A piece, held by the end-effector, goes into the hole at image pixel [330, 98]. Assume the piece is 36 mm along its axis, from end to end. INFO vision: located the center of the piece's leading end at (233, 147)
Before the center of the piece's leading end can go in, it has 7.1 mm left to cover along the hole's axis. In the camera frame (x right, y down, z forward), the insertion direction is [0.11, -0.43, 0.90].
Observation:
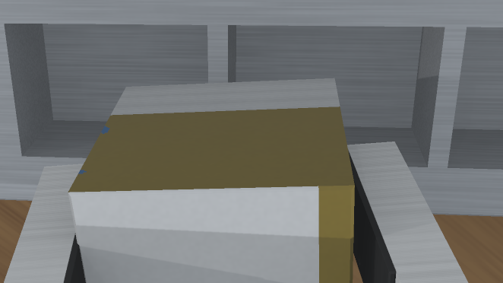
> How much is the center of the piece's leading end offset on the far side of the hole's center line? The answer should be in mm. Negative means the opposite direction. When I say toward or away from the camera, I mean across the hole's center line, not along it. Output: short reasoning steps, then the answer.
Leading end at (233, 147), hole at (330, 98)
Gap along the axis ≈ 7.1 mm
Pushed straight in, it lands at (236, 131)
Its miss has a component of 36.0 px farther from the camera
Scale that way ≈ 5.67 px/mm
Offset = 36.0 / 5.67 = 6.3 mm
Final answer: 6.3
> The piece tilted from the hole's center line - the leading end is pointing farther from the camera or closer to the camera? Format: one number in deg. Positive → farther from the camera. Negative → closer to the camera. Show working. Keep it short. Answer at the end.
If it were straight, the piece would be seen about 22° from end-on
It's seen about 25° from end-on
Its tail end leans 25 - 22 = 3° farther from the camera, so its leading end points closer to the camera
Final answer: -3
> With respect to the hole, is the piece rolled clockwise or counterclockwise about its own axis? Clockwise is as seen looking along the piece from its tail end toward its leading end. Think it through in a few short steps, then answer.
Across its leading end, its midline runs from (135, 150) to (334, 144)
Matched to the hole, that would run from (134, 145) to (333, 149)
So it's rolled about 3° counterclockwise
Final answer: Counterclockwise
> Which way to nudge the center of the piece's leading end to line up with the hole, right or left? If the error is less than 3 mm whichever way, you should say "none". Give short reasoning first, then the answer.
Leading end at (233, 147), hole at (330, 98)
Gap along the axis ≈ 7.1 mm
Pushed straight in, it lands at (236, 131)
Its miss has a component of 92.8 px left
Scale that way ≈ 5.99 px/mm
Offset = 92.8 / 5.99 = 15.5 mm
Final answer: Right
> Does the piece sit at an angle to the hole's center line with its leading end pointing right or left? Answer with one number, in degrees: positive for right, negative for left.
-1
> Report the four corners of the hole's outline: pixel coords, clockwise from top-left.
(227, 25), (444, 26), (427, 167), (228, 162)
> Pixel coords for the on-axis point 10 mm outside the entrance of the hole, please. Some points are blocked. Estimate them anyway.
(333, 118)
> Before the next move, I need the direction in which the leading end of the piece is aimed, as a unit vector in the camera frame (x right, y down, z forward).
[0.09, -0.47, 0.88]
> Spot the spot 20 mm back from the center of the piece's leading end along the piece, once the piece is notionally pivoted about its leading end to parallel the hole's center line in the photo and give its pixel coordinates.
(222, 201)
